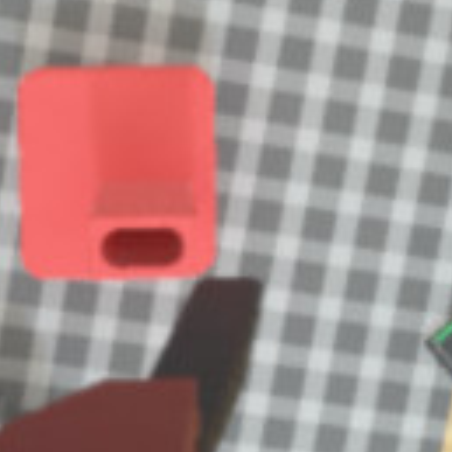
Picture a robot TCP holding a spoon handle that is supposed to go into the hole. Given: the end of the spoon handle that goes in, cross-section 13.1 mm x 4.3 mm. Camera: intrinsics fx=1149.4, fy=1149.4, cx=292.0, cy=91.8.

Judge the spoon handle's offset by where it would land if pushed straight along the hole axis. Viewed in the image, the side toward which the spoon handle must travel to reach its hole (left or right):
Left

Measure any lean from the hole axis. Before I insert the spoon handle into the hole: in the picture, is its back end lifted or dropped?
Lifted

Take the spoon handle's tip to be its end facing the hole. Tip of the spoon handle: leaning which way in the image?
Right

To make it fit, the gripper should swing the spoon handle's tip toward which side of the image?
Left
